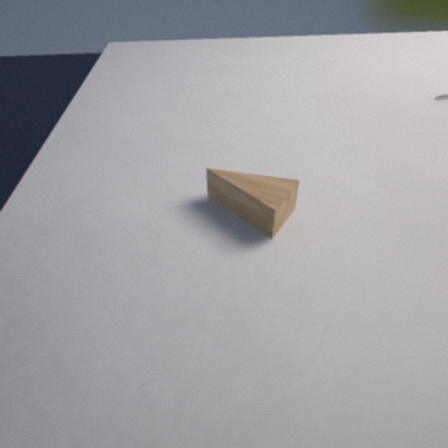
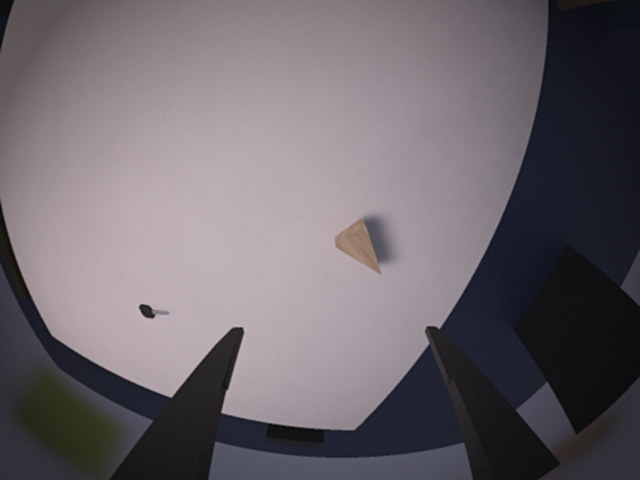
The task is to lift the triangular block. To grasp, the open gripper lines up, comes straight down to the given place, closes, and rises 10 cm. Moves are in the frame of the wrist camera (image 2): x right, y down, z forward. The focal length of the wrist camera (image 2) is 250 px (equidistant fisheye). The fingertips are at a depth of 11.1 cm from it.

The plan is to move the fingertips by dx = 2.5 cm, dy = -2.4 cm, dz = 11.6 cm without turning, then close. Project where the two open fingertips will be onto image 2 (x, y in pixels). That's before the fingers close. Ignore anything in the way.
[307, 261] and [401, 261]

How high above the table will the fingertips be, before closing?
2.7 cm

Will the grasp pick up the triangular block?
No.

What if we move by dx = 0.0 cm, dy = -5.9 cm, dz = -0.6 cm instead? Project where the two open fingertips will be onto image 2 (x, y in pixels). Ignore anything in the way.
[237, 203] and [434, 207]

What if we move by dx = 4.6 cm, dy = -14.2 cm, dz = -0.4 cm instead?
[338, 54] and [481, 80]

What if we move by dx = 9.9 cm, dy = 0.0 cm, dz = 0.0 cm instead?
[444, 324] and [549, 306]

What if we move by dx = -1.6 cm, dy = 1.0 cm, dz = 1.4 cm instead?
[226, 335] and [387, 339]
